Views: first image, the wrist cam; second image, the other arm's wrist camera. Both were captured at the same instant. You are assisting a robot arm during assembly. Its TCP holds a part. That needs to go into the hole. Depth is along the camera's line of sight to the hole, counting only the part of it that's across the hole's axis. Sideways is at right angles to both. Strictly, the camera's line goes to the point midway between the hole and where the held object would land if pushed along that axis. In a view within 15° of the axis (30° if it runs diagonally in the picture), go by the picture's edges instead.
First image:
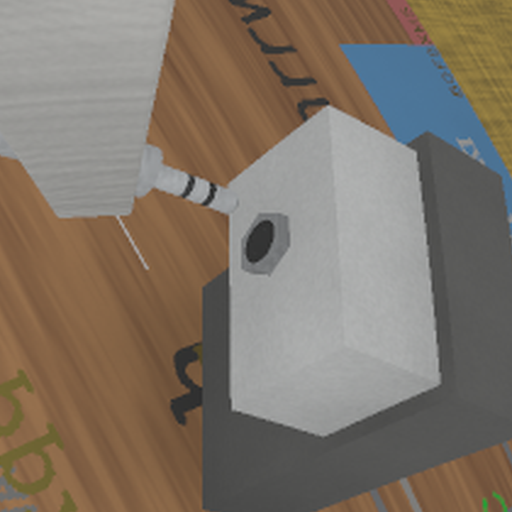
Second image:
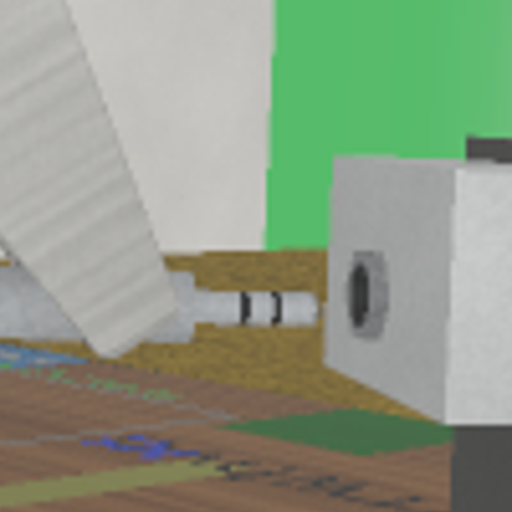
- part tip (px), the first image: (234, 204)
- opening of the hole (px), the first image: (259, 241)
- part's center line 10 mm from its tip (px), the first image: (173, 181)
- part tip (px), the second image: (316, 309)
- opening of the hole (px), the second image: (359, 295)
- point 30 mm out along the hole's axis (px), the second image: (73, 287)
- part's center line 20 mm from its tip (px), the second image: (132, 305)
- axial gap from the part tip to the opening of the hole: 2.5 mm
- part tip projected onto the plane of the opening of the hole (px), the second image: (338, 310)
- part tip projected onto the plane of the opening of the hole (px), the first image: (248, 210)
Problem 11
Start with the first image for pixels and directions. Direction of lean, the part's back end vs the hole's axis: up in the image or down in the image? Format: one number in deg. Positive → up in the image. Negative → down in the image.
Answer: 0.0
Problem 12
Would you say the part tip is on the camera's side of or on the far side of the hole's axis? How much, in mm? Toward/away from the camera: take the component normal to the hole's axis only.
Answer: 6.5 mm to the far side
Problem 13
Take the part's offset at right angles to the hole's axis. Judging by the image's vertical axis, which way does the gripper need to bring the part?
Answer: Down
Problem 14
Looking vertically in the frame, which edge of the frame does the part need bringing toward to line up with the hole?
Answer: The bottom edge
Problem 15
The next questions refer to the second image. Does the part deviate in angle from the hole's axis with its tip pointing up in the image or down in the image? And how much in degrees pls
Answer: 0.0°
